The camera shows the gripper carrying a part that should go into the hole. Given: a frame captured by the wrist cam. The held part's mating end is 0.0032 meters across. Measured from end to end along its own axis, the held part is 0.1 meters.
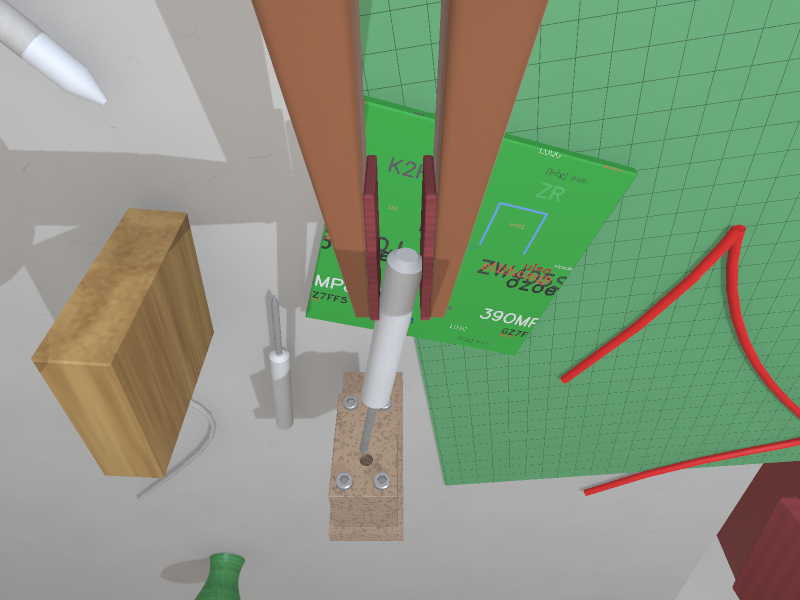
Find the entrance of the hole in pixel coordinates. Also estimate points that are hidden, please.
(366, 459)

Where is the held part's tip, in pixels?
(362, 454)

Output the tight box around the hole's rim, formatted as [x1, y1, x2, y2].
[359, 453, 372, 466]

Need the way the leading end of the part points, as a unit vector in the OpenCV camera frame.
[-0.16, 0.69, 0.70]

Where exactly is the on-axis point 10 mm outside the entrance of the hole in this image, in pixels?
(365, 446)

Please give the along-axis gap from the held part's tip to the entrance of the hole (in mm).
3.8 mm

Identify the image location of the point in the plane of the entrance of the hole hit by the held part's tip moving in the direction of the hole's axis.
(362, 459)

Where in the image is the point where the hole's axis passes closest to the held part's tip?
(365, 454)

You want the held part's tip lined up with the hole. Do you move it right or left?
right

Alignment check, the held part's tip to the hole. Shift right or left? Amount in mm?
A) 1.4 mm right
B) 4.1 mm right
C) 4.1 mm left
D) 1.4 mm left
A

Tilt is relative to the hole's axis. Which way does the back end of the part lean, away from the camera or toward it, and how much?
Toward the camera, 2.1 degrees.

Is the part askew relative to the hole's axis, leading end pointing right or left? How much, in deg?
left, 9.0°
